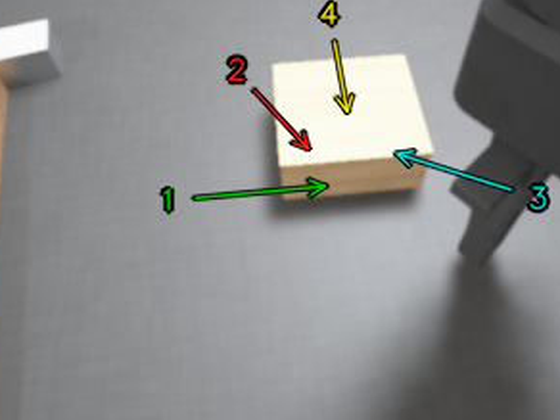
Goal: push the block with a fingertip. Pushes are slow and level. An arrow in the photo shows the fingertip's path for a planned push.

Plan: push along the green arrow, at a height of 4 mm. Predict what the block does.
It slides, and turns counterclockwise by about 25° (seen from above).
